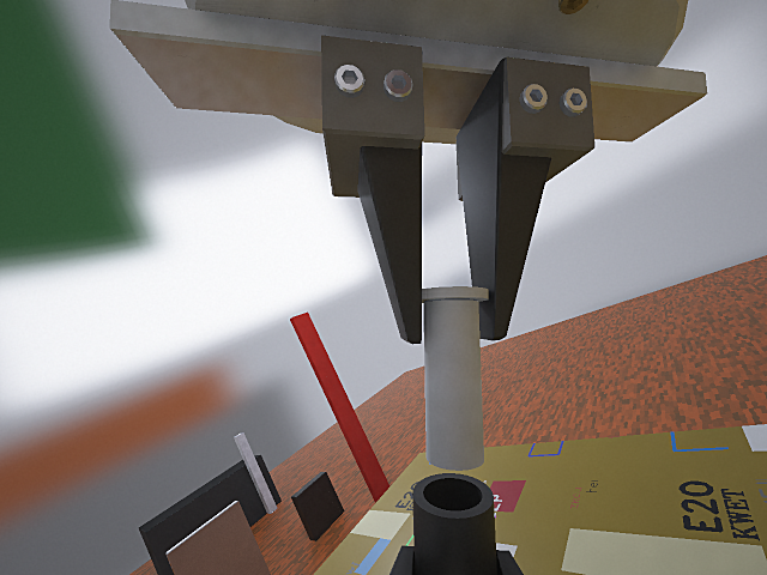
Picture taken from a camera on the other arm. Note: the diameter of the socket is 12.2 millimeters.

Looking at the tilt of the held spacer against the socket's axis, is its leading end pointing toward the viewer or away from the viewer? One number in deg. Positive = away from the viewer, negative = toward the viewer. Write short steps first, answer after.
If it were straight, the held spacer would be seen about 67° from end-on
It's seen about 69° from end-on
Its back end leans 69 - 67 = 2° away from the viewer, so its leading end points toward the viewer
So: -2

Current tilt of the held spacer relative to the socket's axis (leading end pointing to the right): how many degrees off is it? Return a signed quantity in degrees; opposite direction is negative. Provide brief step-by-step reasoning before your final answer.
Leading end at x=454, y=457
30 mm back along its center line: x=450, y=308
If it were straight, that would be at x=449, y=308
The difference has a component of 1.8 px to the right
At about 4.83 px/mm, that's 1.8 / 4.83 = 0.4 mm
Its back end leans asin(0.4 / 30) = 1° that way, so its leading end points to the left
So: -1

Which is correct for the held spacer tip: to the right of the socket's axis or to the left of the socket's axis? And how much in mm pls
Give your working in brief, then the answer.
Leading end at x=454, y=457, socket at x=452, y=492
Gap along the axis ≈ 8.3 mm
Pushed straight in, it lands at x=456, y=500
Its miss has a component of 3.9 px to the right
Scale that way ≈ 4.98 px/mm
Offset = 3.9 / 4.98 = 0.8 mm
So: Right, 0.8 mm

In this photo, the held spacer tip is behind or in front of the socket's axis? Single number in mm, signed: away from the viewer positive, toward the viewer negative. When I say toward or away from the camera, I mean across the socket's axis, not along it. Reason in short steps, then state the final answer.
Leading end at x=454, y=457, socket at x=452, y=492
Gap along the axis ≈ 8.3 mm
Pushed straight in, it lands at x=456, y=500
Its miss has a component of 7.7 px toward the viewer
Scale that way ≈ 2.8 px/mm
Offset = 7.7 / 2.8 = 2.8 mm
So: -2.8

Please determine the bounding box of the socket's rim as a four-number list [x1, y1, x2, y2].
[423, 478, 482, 510]

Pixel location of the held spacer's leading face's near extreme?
x=455, y=470

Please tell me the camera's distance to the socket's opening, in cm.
7.8 cm

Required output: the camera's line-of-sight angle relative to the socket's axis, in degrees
62°

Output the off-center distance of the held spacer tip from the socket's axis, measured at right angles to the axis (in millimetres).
2.9 mm

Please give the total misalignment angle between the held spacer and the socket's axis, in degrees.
2°
